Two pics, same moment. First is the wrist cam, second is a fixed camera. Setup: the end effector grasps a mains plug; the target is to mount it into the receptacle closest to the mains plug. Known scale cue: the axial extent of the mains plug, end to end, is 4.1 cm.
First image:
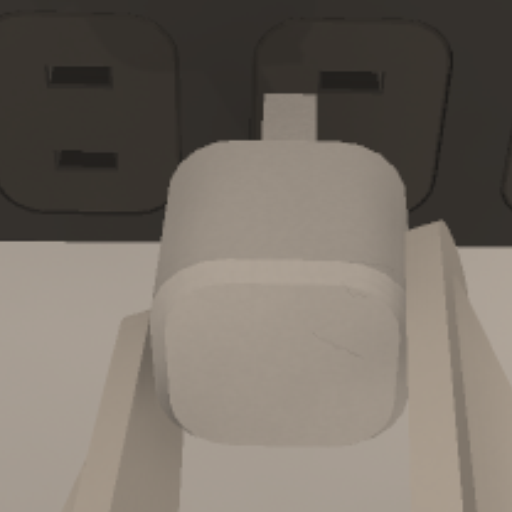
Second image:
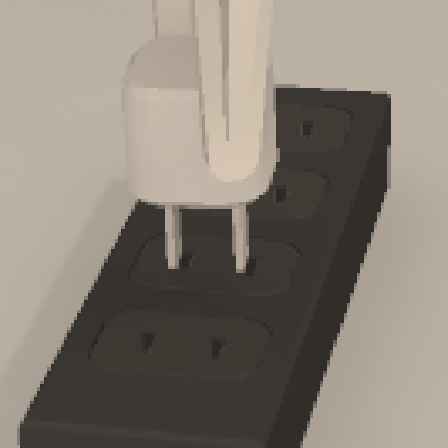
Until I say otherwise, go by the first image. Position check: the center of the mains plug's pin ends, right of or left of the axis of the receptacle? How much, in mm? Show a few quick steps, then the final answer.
Tip at (290, 141), receptacle at (347, 124)
Gap along the axis ≈ 3.6 mm
Pushed straight in, it lands at (289, 124)
Its miss has a component of 57.9 px left
Scale that way ≈ 7.88 px/mm
Offset = 57.9 / 7.88 = 7.3 mm
Answer: 7.3 mm left

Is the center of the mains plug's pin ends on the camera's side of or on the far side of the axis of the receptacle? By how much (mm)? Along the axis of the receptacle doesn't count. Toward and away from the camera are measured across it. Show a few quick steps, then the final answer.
The first image: tip at (290, 141), receptacle at (347, 124)
The second image: tip at (208, 263), receptacle at (215, 263)
Let g be the gap along the axis, d the offset away from the first image's camera, and s the offset to the right in the first image
s ≈ -7.4 mm
In the first image it looks 1.3 mm out along the axis: 0.58 g + 0.81 d + 0.03 s = 1.3
In the second image it looks 0.0 mm out along the axis: 0.9 g - 0.03 d + 0.44 s = 0.0
Solving: g = 3.6 mm, d = -0.7 mm
Answer: 0.7 mm to the camera's side

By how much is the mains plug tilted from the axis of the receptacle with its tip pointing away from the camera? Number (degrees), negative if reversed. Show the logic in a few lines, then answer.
If it were straight, the mains plug would be seen about 36° from end-on
It's seen about 34° from end-on
Its back end leans 36 - 34 = 2° towards the camera, so its tip points away from the camera
Answer: 2

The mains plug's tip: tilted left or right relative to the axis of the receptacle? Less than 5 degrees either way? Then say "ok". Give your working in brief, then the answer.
Tip at (290, 141)
30 mm back along its center line: (284, 297)
If it were straight, that would be at (297, 306)
The difference has a component of 12.5 px left
At about 9.24 px/mm, that's 12.5 / 9.24 = 1.4 mm
Its back end leans asin(1.4 / 30) = 3° that way, so its tip points right
Answer: ok

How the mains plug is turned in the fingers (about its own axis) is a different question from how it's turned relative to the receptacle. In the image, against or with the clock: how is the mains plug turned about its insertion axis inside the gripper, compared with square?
with the clock

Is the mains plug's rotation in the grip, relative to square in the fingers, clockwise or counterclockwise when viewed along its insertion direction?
Clockwise

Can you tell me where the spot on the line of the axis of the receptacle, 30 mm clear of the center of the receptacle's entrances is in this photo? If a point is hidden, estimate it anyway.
(363, 283)

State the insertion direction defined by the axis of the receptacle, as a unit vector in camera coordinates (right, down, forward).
[-0.03, -0.70, 0.71]

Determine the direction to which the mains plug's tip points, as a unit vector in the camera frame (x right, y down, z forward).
[0.02, -0.67, 0.74]

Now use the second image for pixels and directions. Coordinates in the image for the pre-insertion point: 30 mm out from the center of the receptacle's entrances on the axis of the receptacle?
(214, 117)

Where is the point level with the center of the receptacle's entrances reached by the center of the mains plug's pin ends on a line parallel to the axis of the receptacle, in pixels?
(208, 280)

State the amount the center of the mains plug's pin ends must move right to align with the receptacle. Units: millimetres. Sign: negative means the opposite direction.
1.3

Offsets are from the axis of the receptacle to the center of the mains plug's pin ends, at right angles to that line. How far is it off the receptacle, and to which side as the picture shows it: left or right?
1.3 mm to the left

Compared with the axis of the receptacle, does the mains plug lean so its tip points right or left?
Right

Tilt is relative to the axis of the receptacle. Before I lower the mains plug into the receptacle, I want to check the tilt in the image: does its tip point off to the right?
Yes

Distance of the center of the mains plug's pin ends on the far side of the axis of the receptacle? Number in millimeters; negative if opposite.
-7.3
